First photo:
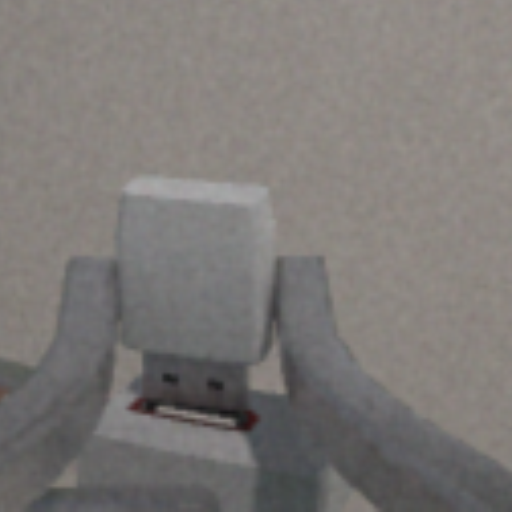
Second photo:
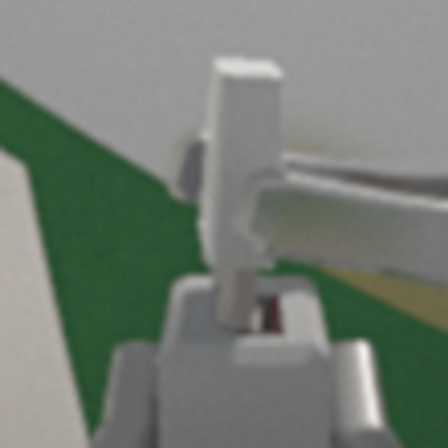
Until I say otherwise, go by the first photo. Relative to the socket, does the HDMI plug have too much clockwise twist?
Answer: No.

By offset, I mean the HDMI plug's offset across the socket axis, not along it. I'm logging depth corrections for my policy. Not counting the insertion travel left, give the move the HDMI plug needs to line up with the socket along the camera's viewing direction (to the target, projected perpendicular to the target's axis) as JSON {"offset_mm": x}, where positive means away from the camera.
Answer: {"offset_mm": -2.8}

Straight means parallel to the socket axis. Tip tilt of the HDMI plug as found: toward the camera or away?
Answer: As found, the tip is tilted 3° away from the camera.
